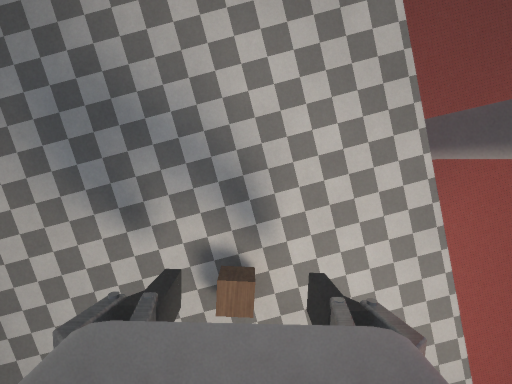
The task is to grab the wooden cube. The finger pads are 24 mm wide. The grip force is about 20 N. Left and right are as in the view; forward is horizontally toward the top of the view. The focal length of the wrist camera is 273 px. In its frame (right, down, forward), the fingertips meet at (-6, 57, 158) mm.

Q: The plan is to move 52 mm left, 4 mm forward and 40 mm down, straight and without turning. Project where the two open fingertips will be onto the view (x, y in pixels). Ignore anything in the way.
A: (121, 257) and (223, 260)

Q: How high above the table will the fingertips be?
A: 3 mm

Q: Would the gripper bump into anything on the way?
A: Yes
